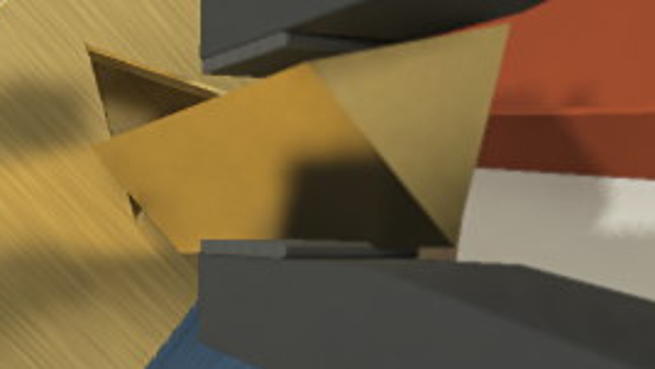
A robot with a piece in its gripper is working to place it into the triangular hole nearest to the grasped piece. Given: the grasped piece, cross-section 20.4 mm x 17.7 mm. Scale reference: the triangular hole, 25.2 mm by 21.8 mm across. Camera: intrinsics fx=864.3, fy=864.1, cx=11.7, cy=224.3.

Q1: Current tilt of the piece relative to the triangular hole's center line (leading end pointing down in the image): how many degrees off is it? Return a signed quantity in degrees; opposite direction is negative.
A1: 2
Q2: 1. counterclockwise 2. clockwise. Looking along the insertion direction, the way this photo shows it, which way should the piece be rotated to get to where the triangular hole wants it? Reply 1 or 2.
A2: 2
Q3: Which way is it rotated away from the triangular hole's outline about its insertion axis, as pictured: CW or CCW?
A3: CCW
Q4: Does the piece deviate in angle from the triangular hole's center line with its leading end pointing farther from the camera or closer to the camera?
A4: Farther
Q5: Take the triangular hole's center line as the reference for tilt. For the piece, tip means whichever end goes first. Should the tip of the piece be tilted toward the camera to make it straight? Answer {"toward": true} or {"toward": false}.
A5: {"toward": true}
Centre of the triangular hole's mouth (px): (156, 121)
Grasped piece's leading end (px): (162, 173)
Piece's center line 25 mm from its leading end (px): (249, 152)
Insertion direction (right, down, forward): [-0.35, 0.03, 0.94]
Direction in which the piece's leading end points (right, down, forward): [-0.24, 0.04, 0.97]
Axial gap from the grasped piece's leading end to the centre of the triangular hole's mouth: 1 mm
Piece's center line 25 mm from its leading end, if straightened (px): (271, 154)
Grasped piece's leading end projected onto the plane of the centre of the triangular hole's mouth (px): (157, 174)
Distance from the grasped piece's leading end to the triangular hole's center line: 8 mm
